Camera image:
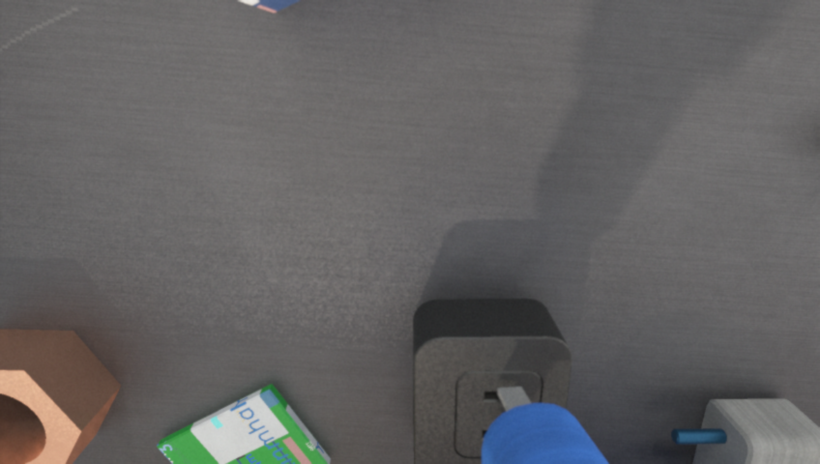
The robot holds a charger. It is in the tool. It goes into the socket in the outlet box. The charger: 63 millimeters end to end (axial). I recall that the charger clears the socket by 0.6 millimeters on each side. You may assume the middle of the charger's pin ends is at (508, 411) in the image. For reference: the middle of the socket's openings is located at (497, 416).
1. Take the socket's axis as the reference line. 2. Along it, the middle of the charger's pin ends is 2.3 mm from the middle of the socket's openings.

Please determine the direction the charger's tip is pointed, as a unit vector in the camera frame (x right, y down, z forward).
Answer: [-0.10, -0.21, 0.97]
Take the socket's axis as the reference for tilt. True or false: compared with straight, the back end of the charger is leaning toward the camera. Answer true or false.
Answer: true
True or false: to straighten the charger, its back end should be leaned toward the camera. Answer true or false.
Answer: false
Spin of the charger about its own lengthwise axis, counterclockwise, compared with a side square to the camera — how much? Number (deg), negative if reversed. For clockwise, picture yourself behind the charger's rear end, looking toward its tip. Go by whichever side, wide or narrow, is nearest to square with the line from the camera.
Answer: -26
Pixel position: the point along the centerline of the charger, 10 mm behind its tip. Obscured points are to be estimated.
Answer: (520, 434)
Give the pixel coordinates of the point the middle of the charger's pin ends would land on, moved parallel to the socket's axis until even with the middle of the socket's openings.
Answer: (506, 405)
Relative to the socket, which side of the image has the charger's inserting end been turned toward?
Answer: Left
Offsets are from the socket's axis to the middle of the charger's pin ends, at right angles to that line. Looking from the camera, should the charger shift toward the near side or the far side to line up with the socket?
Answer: Far side
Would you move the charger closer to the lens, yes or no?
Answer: No
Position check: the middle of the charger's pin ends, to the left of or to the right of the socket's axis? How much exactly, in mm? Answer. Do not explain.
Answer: 3.1 mm right
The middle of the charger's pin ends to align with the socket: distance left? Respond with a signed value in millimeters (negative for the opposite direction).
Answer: +3.1
